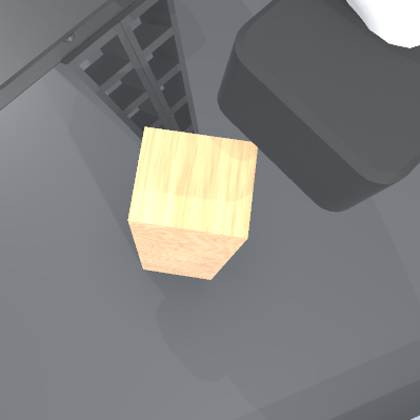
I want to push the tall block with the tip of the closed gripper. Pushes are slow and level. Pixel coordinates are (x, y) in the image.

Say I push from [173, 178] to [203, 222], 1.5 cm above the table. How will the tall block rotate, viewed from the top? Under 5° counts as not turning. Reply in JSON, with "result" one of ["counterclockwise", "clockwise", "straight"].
{"result": "clockwise"}
